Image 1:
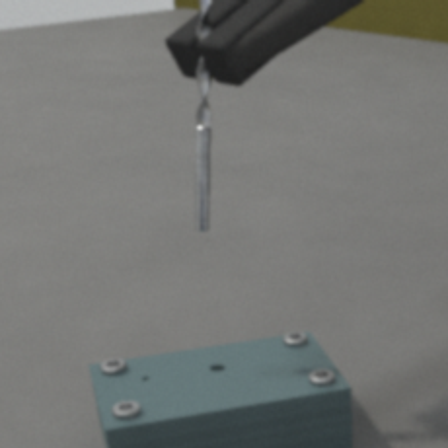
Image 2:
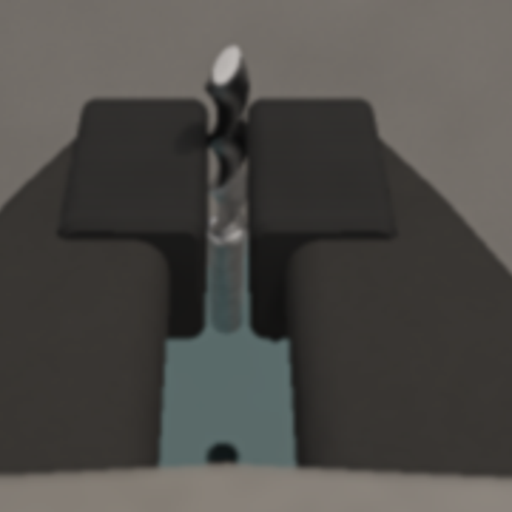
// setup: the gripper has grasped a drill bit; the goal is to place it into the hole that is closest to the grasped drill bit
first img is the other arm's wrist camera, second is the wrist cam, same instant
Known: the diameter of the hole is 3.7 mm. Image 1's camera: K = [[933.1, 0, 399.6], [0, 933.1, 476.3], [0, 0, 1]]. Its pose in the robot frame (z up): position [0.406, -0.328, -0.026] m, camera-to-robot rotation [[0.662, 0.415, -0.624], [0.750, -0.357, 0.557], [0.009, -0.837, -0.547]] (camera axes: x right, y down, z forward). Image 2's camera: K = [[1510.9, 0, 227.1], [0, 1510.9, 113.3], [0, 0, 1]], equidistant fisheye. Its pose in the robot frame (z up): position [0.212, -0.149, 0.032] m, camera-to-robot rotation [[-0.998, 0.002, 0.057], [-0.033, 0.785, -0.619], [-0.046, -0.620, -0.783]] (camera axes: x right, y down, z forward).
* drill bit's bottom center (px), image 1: (201, 230)
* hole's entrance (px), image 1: (217, 367)
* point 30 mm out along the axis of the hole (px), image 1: (204, 248)
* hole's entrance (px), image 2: (222, 456)
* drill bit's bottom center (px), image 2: (226, 319)
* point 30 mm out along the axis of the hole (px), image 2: (207, 328)
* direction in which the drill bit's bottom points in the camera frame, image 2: [0.00, 0.48, 0.88]
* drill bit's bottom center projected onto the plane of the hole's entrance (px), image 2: (240, 464)
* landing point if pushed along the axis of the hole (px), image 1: (216, 363)
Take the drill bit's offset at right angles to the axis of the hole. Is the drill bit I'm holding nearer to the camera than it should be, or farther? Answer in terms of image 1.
It's farther than it should be.
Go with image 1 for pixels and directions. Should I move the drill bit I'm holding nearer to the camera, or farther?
I should move it nearer.
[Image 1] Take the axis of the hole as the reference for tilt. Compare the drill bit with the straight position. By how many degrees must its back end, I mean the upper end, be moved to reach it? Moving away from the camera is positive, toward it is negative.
-7°
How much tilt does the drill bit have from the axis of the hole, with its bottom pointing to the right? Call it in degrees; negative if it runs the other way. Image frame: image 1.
-7
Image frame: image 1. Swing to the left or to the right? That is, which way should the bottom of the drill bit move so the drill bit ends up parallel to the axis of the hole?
right
